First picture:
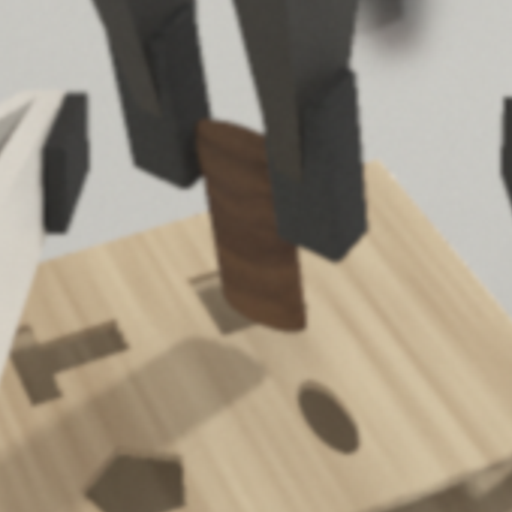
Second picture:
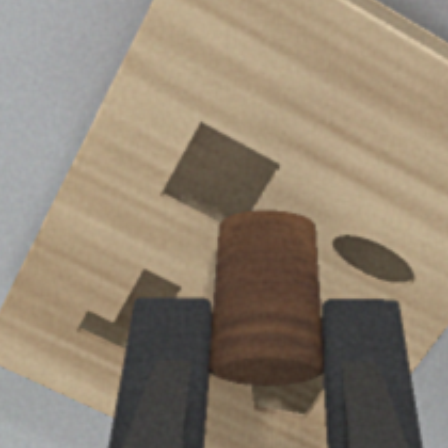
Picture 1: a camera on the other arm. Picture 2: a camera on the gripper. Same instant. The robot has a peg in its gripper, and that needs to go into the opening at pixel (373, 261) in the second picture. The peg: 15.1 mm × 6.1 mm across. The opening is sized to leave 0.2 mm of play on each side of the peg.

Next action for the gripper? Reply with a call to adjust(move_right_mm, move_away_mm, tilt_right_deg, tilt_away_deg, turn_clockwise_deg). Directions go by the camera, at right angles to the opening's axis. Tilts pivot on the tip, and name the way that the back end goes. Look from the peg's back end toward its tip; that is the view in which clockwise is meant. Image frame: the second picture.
adjust(16.7, 9.6, -1, -8, 29)
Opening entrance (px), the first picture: (328, 416)
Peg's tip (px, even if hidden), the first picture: (264, 310)
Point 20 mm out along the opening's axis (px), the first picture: (326, 310)
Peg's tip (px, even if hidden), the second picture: (267, 224)
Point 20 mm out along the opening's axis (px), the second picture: (382, 323)
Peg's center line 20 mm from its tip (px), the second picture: (266, 301)
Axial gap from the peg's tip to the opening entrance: 4.5 mm
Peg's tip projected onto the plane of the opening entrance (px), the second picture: (268, 212)
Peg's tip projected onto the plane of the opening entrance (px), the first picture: (265, 333)
